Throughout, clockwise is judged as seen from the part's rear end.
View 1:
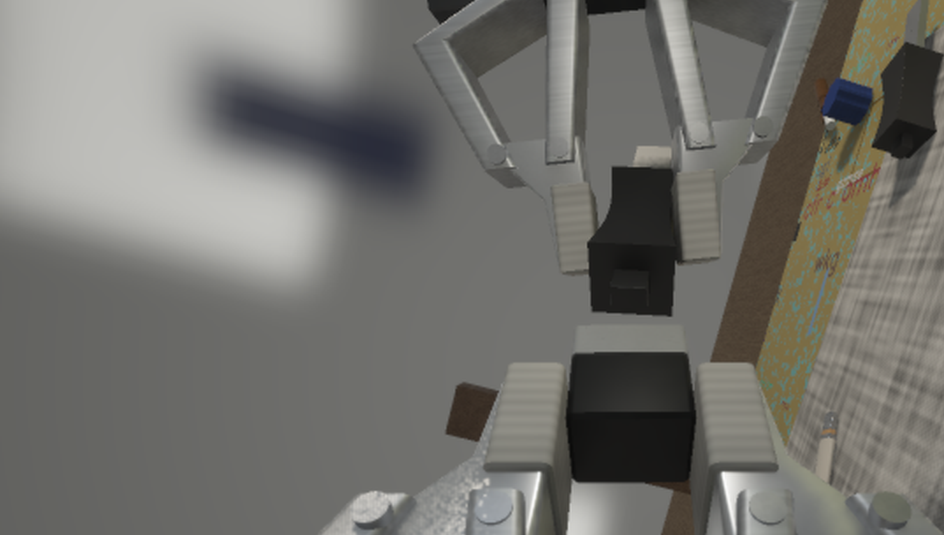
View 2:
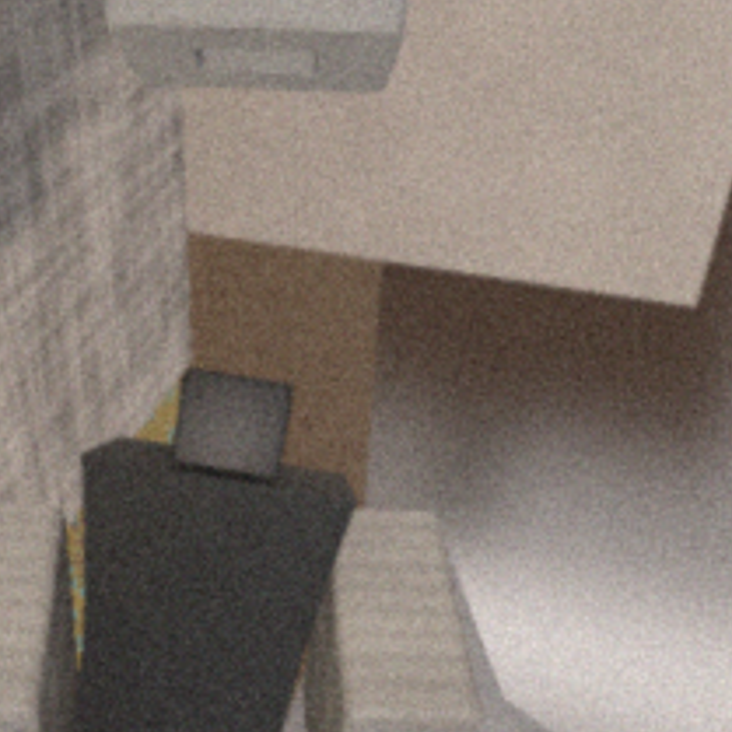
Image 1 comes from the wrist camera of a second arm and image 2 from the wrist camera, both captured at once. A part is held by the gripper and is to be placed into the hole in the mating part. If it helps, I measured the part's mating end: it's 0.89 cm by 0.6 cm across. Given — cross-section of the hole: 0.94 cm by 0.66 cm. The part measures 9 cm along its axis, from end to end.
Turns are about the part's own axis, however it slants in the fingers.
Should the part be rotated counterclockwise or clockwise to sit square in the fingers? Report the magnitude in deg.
Clockwise, 5°
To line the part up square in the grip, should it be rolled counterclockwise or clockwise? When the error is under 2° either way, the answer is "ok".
Clockwise
